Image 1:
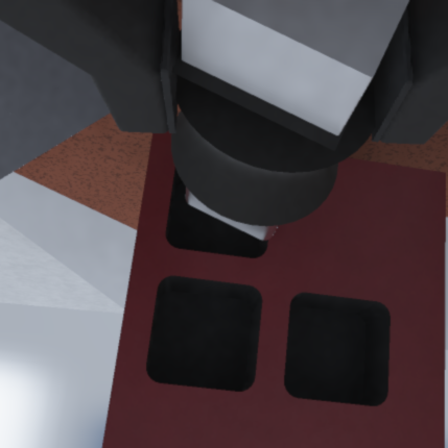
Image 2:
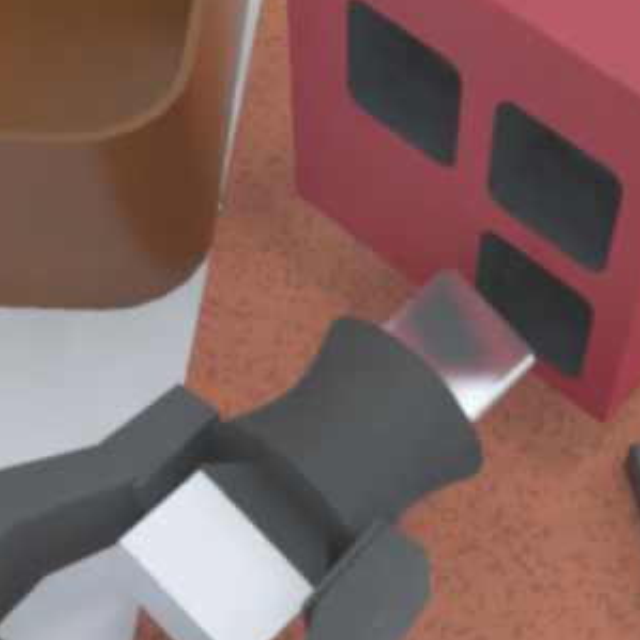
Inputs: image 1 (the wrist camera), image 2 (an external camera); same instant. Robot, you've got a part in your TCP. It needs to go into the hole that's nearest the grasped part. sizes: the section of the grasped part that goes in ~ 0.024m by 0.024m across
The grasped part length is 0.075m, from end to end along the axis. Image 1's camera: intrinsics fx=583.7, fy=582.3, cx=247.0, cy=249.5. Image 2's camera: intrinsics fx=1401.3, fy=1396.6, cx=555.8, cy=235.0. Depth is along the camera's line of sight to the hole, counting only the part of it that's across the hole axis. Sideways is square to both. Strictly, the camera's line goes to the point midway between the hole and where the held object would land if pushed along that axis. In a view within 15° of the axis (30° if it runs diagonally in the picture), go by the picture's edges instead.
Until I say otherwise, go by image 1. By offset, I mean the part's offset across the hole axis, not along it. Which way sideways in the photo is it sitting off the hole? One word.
right
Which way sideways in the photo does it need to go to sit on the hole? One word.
left
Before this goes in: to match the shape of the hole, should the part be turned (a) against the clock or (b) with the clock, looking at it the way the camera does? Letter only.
a
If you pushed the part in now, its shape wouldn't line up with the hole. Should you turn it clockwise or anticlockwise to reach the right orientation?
Turn it anticlockwise.
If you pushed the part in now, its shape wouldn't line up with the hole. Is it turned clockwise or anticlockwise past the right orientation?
It's turned clockwise past it.
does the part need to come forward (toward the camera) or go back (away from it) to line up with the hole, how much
forward, 4 mm
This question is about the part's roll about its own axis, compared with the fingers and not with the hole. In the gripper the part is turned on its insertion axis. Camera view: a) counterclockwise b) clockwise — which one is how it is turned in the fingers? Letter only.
b
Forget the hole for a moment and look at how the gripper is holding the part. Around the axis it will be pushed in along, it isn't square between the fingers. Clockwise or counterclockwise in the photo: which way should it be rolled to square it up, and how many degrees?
counterclockwise, 24 degrees
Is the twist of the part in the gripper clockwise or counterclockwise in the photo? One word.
clockwise
